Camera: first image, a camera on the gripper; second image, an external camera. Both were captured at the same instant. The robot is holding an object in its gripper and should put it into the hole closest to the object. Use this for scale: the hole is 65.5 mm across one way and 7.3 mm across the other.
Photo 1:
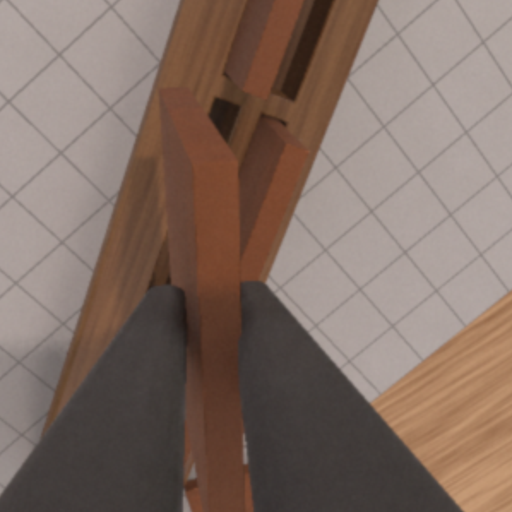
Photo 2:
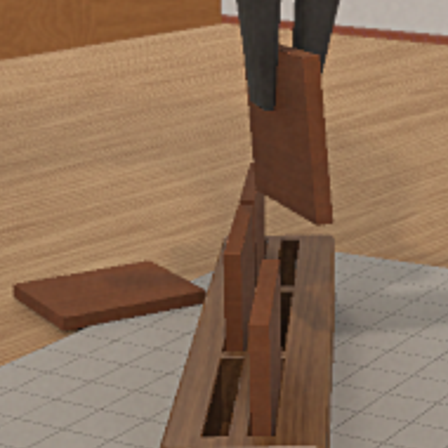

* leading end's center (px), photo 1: (181, 239)
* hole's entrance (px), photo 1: (188, 215)
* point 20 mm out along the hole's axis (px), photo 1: (192, 240)
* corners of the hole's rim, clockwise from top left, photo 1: (215, 96), (241, 106), (163, 322), (139, 315)
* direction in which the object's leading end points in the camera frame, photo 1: [-0.23, -0.38, 0.89]
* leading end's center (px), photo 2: (292, 206)
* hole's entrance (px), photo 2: (278, 319)
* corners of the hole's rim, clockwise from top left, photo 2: (272, 291), (292, 291), (284, 350), (262, 351)
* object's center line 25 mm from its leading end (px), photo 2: (286, 134)
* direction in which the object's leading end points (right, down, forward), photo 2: [0.08, 0.99, 0.15]
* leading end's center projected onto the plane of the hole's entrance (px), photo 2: (294, 325)
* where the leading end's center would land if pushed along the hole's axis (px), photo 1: (175, 186)

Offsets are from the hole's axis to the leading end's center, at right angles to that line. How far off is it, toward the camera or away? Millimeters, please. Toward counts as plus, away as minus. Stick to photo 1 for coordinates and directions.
+8.5 mm

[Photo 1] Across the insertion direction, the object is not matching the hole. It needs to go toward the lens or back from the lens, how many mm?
Back from the lens, 8.5 mm.

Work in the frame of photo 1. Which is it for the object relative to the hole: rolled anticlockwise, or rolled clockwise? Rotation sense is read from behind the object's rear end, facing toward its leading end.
anticlockwise

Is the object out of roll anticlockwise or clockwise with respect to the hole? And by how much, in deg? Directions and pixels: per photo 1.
22° anticlockwise

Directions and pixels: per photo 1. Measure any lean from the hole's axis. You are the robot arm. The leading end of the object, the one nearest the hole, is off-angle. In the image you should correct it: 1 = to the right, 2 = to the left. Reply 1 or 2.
1

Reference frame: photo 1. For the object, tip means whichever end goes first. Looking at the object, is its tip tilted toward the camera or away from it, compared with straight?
toward
